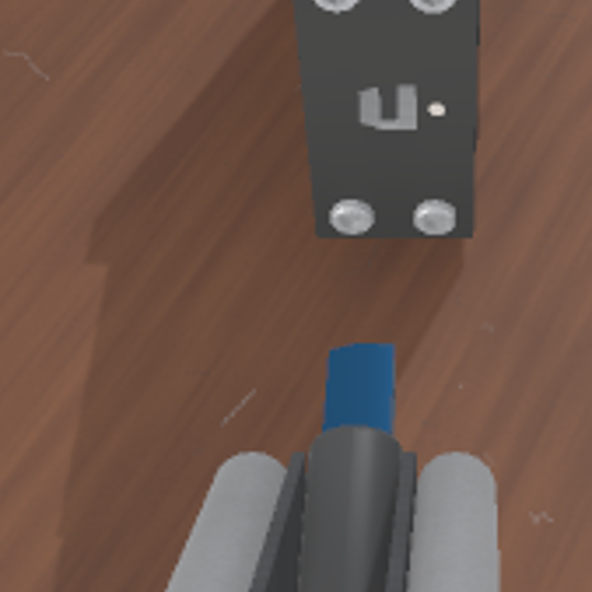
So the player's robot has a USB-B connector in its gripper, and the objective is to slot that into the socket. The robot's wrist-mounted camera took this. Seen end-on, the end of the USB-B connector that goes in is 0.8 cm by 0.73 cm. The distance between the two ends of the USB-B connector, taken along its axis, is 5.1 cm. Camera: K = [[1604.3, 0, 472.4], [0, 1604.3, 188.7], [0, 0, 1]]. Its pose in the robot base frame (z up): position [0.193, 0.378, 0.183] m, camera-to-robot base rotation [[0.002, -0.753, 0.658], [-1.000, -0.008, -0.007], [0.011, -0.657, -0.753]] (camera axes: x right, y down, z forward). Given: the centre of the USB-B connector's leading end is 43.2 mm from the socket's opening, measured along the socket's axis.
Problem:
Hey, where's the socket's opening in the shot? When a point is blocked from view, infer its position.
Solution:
(387, 107)
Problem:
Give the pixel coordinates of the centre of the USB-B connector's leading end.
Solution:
(363, 362)
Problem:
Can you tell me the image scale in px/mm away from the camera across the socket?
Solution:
5.2
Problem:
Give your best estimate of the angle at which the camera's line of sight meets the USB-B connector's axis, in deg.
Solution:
55°
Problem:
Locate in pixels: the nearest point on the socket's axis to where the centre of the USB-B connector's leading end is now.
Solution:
(373, 379)
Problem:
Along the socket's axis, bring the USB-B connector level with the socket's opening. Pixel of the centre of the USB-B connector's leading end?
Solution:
(378, 90)
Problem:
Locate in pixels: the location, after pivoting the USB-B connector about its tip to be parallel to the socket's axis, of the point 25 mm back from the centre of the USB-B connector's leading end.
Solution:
(351, 563)
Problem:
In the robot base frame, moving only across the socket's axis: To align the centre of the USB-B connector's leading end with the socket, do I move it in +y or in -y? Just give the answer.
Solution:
-y
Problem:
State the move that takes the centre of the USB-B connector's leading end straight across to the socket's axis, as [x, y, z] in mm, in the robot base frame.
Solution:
[0.0, -1.1, -3.2]
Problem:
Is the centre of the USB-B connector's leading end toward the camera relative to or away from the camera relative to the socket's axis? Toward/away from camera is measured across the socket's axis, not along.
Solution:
toward
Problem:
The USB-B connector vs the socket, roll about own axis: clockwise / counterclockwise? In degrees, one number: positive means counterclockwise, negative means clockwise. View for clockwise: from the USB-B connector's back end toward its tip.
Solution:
+1
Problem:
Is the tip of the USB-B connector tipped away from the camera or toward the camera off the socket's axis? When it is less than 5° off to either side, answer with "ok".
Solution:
ok
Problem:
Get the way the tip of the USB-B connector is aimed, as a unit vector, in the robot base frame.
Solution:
[1.00, 0.00, 0.00]
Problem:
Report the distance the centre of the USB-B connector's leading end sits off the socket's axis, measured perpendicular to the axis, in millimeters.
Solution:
3.4 mm
